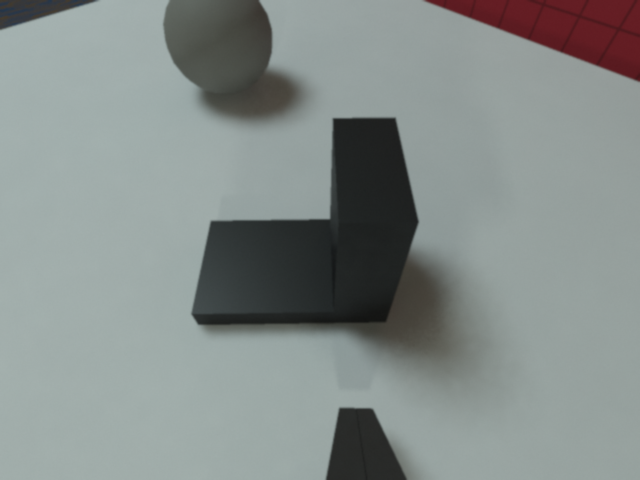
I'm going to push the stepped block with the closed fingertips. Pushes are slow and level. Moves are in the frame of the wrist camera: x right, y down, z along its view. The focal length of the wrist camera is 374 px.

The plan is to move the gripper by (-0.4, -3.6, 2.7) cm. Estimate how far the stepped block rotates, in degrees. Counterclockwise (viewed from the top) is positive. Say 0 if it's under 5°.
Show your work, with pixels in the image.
The push goes from (355, 420) to (337, 295).
In the image, it goes mostly up.
The center of mass is at (331, 241). Projected to the push's height, it's at (331, 259).
The push's line passes through the center of mass.
Pushing up, through the center of mass, slides it with almost no turn.
Answer: 0

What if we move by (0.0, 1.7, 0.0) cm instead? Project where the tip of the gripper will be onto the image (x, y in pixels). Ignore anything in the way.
(355, 473)

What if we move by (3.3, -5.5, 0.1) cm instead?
(457, 248)

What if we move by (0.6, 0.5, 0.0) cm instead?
(374, 434)
